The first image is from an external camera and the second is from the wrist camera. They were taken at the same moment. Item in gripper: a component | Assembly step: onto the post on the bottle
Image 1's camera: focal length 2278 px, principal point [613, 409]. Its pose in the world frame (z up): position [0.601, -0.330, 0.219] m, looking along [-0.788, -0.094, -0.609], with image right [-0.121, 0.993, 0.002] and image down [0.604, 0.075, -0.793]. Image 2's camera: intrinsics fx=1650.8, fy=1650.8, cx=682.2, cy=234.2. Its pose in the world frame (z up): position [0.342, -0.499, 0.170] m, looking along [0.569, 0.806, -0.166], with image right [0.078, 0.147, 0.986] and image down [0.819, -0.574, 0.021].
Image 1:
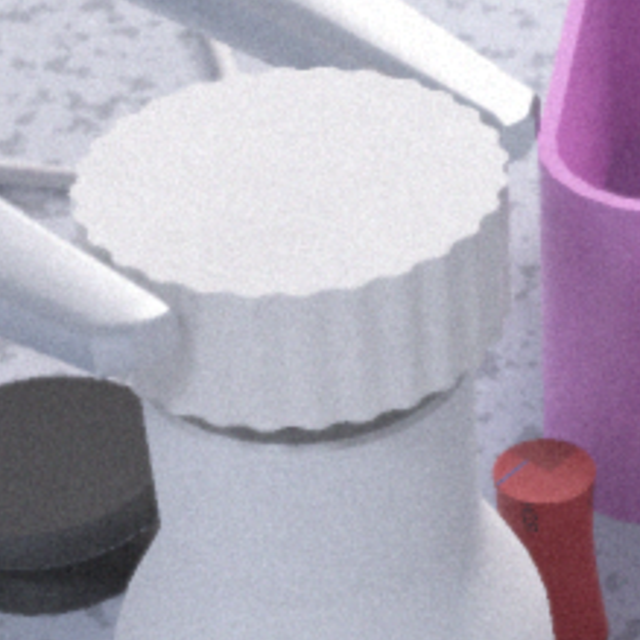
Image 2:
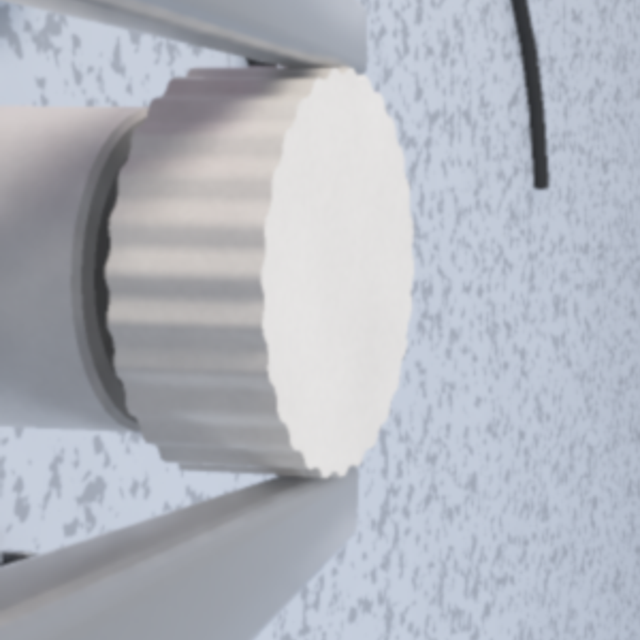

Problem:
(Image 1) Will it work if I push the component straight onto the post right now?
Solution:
Yes. It's lined up and straight, so guide it straight on.
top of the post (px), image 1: [305, 345]
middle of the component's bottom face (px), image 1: [303, 302]
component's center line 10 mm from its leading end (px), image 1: [294, 211]
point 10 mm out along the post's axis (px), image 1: [297, 256]
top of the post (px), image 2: [162, 270]
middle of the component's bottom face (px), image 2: [208, 268]
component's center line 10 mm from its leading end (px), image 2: [306, 271]
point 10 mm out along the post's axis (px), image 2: [260, 272]
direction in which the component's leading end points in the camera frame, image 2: [-0.99, -0.02, 0.17]
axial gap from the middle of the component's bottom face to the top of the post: 5 mm
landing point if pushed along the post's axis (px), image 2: [162, 267]
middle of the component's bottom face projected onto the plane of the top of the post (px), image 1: [308, 344]
